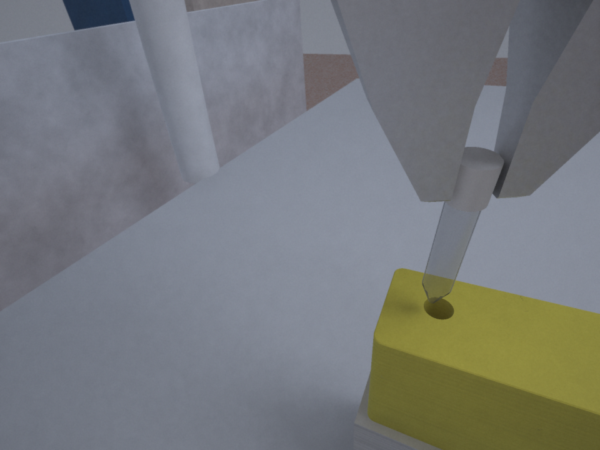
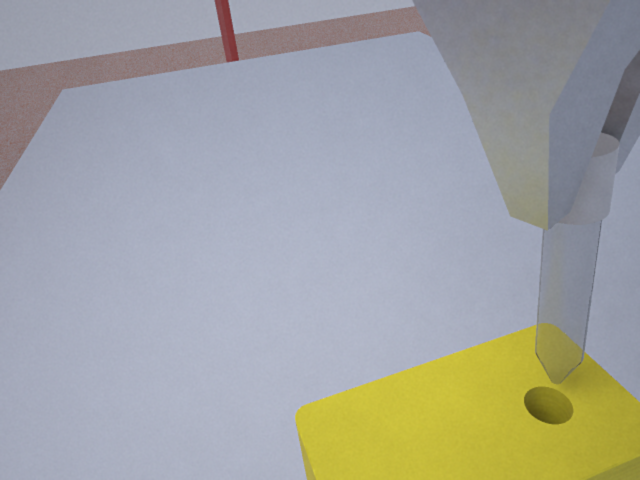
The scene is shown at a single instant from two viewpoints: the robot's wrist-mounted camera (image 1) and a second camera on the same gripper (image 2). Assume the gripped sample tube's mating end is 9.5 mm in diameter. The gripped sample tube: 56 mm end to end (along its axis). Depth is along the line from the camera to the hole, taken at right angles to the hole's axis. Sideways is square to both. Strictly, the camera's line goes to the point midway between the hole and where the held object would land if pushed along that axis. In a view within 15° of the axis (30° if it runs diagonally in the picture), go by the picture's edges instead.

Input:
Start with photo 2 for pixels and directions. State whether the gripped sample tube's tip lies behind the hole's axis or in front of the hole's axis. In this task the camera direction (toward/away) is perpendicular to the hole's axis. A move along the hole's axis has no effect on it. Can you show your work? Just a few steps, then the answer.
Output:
Photo 2: tip at [556, 380], hole at [548, 404]
Photo 1: tip at [431, 300], hole at [438, 308]
Let g be the gap along the axis, d the offset away from photo 2's camera, and s the offset to the right in photo 2
s ≈ 0.4 mm
In photo 2 it looks 5.6 mm out along the axis: 0.65 g + 0.76 d = 5.6
In photo 1 it looks 1.8 mm out along the axis: 0.68 g - 0.5 d + 0.53 s = 1.8
Solving: g = 4.8 mm, d = 3.3 mm
=> behind

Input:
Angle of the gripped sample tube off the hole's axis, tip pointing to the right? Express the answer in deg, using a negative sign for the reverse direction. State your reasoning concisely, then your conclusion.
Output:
Tip at [556, 380]
30 mm back along its center line: [567, 271]
If it were straight, that would be at [582, 273]
The difference has a component of 15.4 px to the left
At about 5.89 px/mm, that's 15.4 / 5.89 = 2.6 mm
Its rear end leans asin(2.6 / 30) = 5° that way, so its tip points to the right
=> 5
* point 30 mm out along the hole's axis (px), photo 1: [454, 242]
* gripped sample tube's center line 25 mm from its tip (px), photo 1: [448, 249]
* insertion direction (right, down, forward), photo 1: [0.07, 0.81, 0.58]
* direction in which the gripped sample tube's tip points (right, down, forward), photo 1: [0.05, 0.76, 0.65]
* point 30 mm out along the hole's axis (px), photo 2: [572, 303]
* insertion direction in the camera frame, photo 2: [0.10, 0.82, 0.56]
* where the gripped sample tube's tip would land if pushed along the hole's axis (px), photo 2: [552, 394]
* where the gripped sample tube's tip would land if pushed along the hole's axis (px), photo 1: [429, 309]
